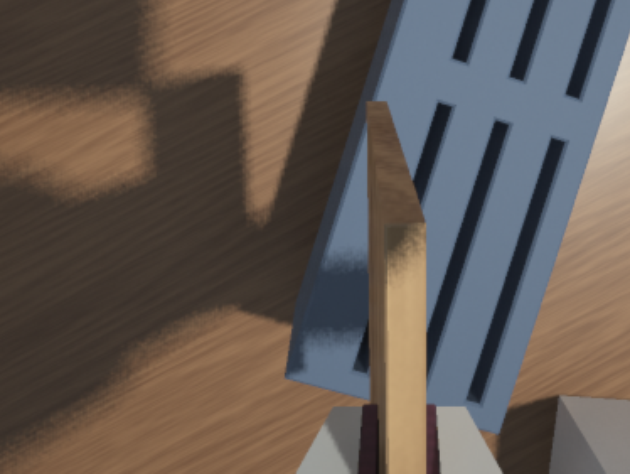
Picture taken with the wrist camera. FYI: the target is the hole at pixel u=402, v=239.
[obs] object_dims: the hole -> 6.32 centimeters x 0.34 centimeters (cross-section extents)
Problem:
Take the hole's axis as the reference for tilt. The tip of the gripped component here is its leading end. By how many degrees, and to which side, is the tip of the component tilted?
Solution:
2° to the right
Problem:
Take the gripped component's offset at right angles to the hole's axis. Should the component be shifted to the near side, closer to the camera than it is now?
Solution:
No
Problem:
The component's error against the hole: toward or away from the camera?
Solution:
Toward
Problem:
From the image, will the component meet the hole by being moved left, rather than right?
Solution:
No
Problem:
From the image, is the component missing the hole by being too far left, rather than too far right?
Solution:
Yes
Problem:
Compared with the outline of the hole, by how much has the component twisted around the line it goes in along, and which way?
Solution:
Anticlockwise, 18°.
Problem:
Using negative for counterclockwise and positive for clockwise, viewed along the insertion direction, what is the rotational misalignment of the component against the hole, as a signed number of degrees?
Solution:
-18°
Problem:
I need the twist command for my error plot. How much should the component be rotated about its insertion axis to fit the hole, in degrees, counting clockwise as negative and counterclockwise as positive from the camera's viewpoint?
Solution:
-18°
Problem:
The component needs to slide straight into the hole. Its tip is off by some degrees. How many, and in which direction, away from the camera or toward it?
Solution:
3 degrees, toward the camera.
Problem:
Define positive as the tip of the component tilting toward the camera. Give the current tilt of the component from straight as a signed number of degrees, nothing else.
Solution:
3
